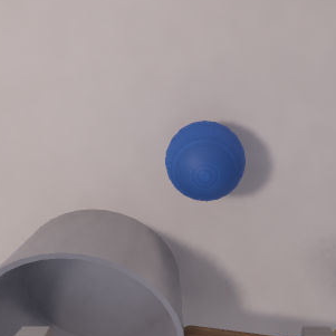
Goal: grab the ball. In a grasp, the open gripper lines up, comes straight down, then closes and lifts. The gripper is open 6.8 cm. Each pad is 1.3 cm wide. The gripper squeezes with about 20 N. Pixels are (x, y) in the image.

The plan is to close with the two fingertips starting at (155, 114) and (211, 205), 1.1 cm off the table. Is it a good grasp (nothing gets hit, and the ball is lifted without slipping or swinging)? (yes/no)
yes
